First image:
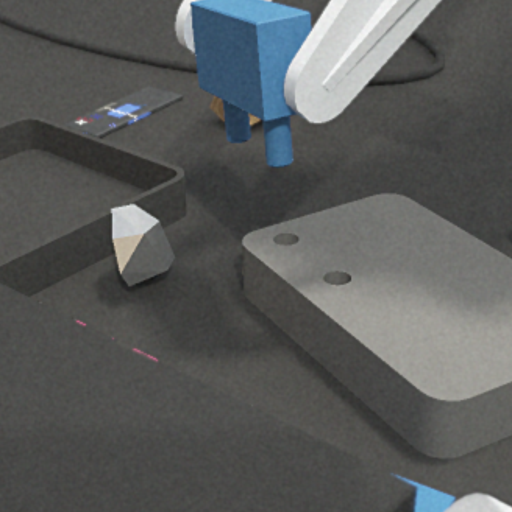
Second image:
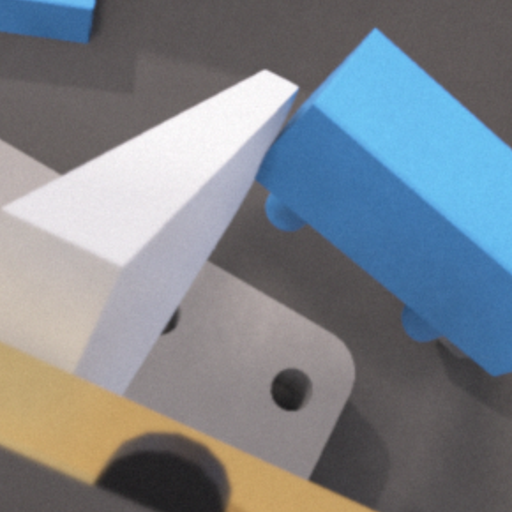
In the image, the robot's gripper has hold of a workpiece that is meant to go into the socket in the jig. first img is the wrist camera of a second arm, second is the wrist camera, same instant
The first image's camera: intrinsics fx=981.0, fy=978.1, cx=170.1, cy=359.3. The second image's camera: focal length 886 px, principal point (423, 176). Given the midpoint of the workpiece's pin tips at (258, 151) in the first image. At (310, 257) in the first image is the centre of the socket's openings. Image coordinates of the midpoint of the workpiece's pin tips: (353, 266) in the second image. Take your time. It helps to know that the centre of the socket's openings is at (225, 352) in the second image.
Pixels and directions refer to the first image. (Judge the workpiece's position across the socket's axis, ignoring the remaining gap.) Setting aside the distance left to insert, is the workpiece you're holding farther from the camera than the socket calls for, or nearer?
Farther
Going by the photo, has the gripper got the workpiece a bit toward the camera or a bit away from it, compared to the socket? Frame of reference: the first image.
A bit away from the camera, 1 mm.
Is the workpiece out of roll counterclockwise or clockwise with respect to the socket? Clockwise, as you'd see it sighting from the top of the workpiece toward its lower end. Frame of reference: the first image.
Clockwise
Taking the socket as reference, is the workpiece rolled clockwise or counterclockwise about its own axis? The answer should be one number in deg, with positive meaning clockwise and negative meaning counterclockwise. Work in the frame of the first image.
5.9
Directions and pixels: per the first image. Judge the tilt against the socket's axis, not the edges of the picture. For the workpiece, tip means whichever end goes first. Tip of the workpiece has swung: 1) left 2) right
2
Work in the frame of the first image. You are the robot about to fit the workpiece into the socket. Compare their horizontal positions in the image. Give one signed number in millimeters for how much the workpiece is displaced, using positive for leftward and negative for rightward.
+14 mm
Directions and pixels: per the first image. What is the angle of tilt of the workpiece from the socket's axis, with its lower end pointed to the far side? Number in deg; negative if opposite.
-5.6
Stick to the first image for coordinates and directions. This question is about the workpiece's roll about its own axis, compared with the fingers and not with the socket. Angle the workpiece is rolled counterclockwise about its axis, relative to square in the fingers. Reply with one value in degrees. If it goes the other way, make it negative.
-9.6
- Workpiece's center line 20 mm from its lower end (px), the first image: (251, 74)
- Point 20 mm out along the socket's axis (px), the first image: (312, 192)
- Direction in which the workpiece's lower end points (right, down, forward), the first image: [0.13, 0.87, 0.48]
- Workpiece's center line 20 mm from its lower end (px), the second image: (419, 228)
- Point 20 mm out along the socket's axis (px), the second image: (251, 322)
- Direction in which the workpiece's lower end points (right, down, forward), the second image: [-0.49, 0.33, 0.81]
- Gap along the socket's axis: 31 mm
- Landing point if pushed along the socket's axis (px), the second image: (298, 319)
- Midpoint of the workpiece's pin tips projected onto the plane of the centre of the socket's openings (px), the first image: (260, 256)
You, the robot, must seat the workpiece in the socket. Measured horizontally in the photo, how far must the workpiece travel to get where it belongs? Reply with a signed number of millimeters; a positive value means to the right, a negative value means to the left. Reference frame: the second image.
-12 mm
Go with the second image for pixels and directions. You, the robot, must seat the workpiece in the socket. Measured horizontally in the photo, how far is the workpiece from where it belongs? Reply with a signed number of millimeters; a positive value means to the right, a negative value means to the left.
+12 mm
